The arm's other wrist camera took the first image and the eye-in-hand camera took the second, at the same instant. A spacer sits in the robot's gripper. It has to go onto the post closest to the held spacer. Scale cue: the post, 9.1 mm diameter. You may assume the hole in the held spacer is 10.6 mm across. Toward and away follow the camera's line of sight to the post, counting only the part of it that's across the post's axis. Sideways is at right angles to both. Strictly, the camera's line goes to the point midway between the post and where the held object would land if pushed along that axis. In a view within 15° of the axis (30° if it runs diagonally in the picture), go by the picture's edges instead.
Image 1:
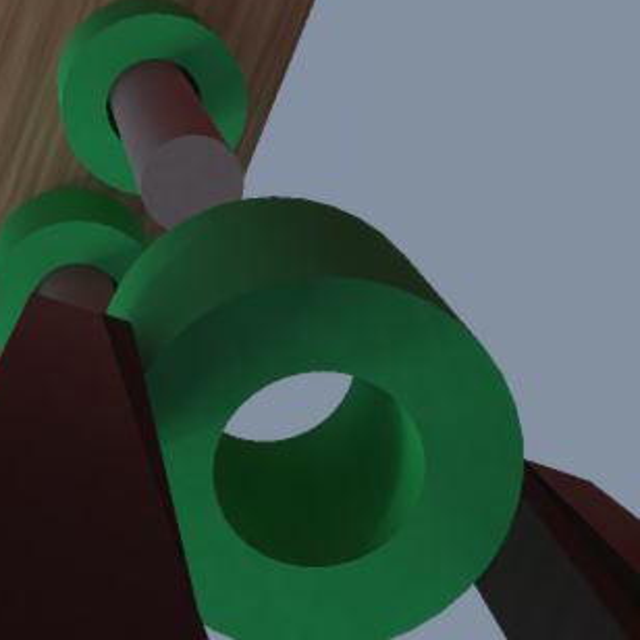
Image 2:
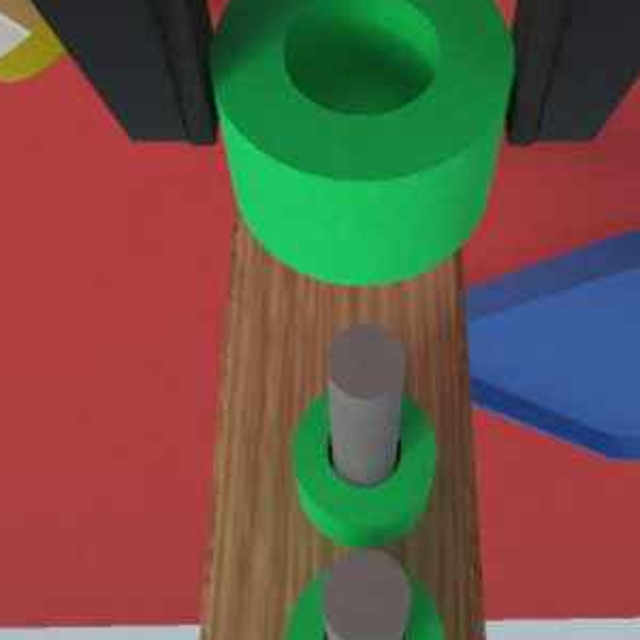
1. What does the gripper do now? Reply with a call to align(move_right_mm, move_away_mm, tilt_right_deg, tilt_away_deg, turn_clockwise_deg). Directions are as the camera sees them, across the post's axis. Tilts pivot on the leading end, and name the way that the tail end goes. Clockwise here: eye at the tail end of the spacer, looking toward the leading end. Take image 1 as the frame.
align(0.5, 0.3, 0, 0, 0)
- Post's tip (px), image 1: (192, 185)
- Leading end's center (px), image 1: (267, 359)
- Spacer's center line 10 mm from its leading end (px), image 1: (298, 427)
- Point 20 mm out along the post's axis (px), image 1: (224, 253)
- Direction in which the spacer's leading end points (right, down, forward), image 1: [0.02, -0.22, 0.97]
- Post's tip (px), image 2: (365, 360)
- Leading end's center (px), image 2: (362, 169)
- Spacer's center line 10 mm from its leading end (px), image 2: (362, 97)
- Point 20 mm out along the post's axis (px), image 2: (366, 284)
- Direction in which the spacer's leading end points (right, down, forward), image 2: [0.00, 0.55, 0.83]
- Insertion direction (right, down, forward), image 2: [0.00, 0.55, 0.83]
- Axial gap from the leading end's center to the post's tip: 41.7 mm
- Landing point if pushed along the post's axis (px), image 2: (361, 361)
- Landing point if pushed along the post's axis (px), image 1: (186, 184)
